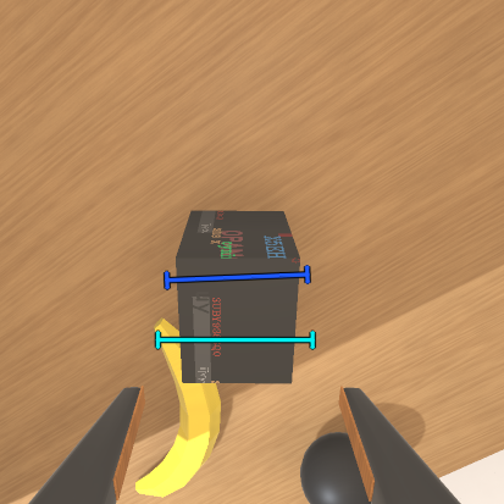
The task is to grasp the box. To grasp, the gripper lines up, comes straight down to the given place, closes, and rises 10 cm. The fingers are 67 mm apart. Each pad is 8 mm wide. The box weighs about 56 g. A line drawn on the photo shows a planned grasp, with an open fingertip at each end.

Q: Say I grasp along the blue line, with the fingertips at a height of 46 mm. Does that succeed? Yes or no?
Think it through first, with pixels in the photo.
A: Open fingertips: [167, 280] and [307, 274]
Way in: clear.
The fingers overlap it by 22 mm from their tips.
Width at the pads: 51 mm
Once gripped, the pads press on it head-on.
Weight: about 56 g
Center of mass: [237, 289], 13 mm horizontally from the middle of where it's gripped
The pads can hold that.
Answer: Yes
